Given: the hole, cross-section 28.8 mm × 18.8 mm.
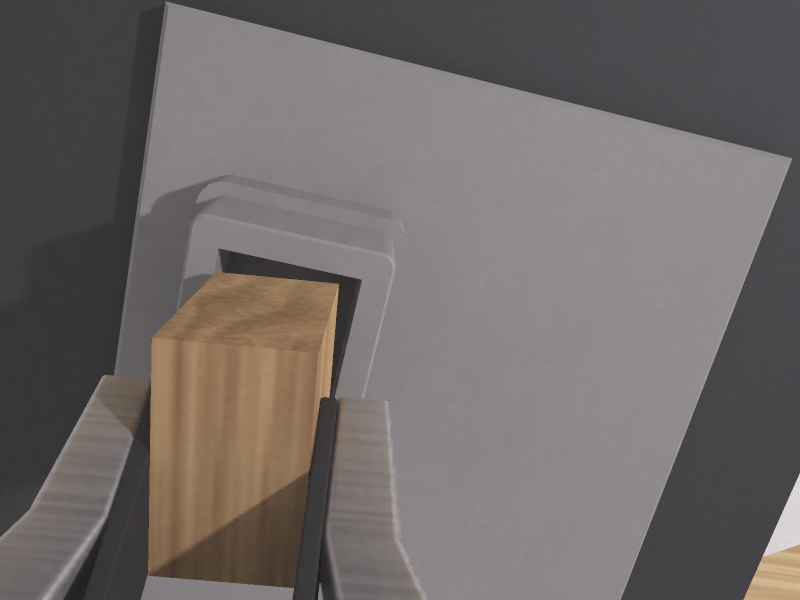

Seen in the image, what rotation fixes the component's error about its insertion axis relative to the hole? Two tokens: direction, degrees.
clockwise 8

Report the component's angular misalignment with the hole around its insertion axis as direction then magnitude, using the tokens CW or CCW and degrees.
CCW 8

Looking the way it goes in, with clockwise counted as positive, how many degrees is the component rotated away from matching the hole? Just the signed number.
-8

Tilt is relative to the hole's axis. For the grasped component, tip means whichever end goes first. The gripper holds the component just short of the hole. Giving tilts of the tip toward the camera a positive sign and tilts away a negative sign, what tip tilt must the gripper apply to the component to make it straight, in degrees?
+2°

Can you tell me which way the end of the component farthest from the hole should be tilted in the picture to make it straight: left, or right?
Right

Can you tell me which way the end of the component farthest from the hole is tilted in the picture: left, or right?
Left

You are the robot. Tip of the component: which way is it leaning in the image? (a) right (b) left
a
